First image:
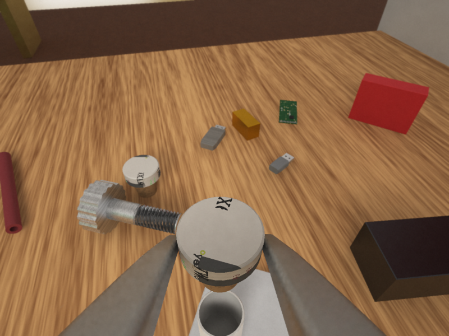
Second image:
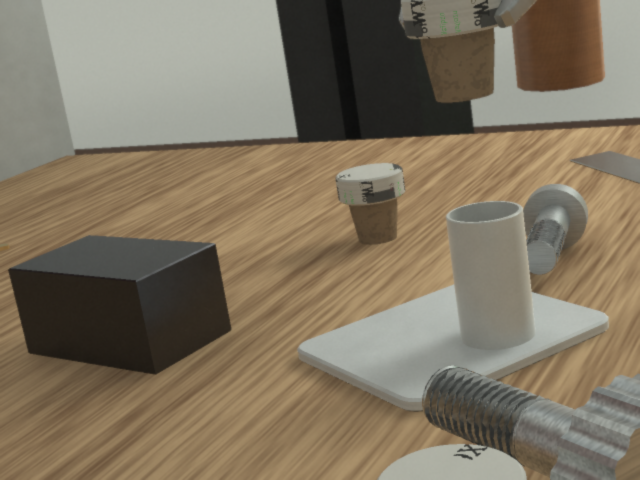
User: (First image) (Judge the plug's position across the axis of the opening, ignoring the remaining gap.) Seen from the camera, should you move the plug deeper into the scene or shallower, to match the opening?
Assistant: Shallower
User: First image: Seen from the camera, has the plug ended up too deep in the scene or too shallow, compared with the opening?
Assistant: Too deep
